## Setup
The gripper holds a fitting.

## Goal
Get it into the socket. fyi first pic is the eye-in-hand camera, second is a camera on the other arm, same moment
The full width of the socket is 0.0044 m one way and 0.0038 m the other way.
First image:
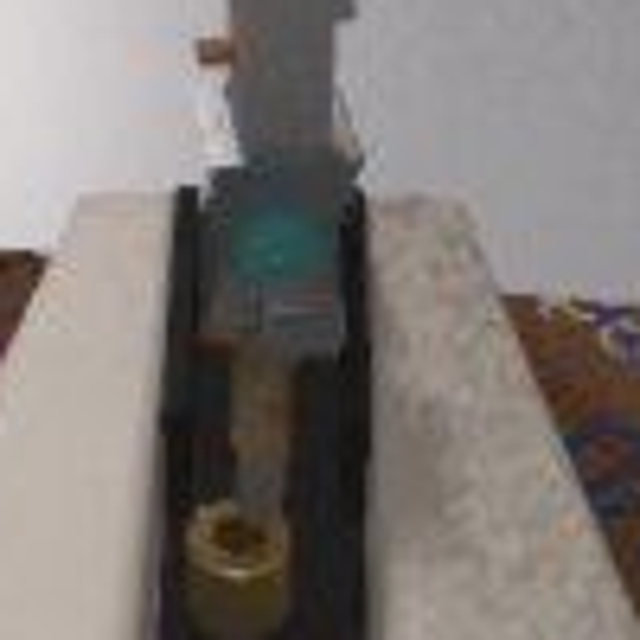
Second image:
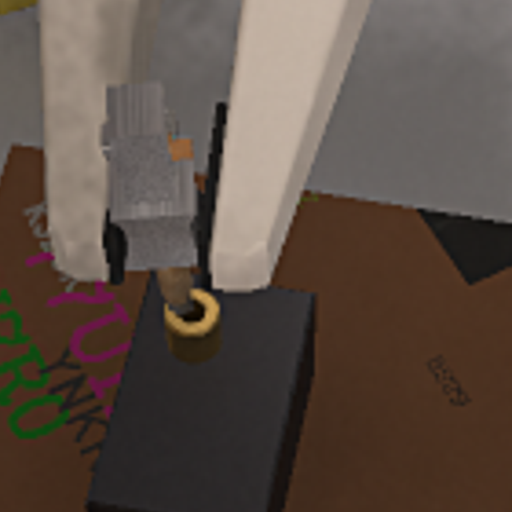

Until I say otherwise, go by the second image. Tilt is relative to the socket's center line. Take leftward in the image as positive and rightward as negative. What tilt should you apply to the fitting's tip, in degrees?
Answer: 3°
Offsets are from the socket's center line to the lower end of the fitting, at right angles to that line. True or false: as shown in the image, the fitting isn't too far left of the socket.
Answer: False
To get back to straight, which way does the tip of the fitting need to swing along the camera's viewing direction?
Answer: Toward the camera
